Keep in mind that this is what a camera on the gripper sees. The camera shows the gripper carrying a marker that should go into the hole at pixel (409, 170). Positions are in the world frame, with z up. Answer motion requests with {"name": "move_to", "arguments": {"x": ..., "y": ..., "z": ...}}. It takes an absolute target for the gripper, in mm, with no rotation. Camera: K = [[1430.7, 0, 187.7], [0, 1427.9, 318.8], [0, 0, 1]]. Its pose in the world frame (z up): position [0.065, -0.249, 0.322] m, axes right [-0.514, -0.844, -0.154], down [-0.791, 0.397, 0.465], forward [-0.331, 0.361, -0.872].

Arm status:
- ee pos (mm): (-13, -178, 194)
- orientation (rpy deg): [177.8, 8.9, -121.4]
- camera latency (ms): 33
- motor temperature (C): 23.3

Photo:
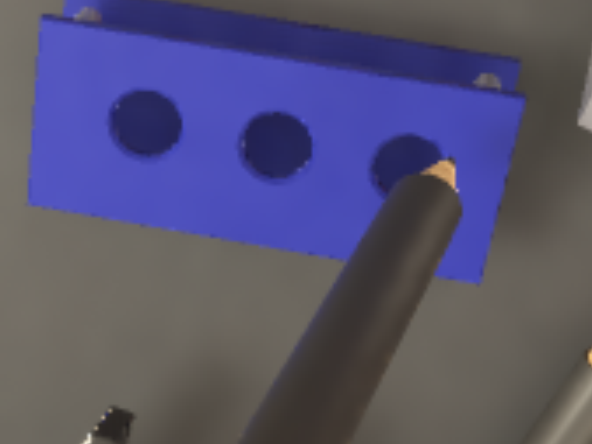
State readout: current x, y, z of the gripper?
(-13, -178, 194)
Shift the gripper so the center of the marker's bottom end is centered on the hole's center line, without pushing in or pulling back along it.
{"name": "move_to", "arguments": {"x": -15, "y": -168, "z": 194}}
